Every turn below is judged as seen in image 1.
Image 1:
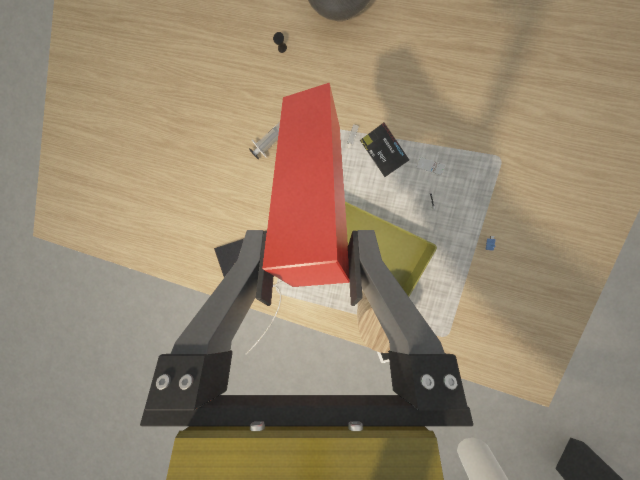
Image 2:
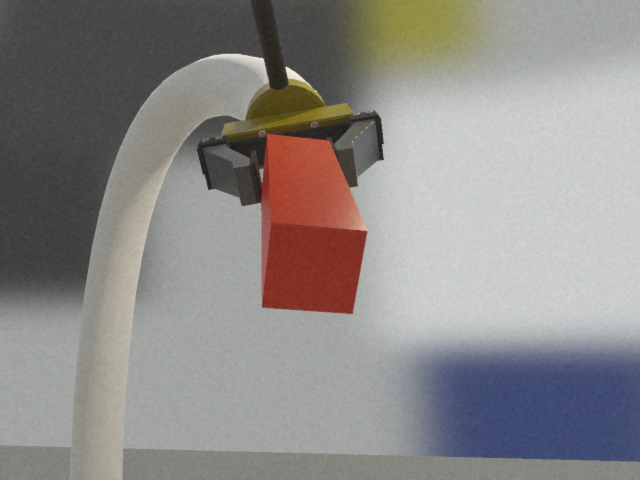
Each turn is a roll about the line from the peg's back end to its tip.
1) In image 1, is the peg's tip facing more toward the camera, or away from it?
away
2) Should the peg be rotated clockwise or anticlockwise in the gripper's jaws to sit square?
clockwise
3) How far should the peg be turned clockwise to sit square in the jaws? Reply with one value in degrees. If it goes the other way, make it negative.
16
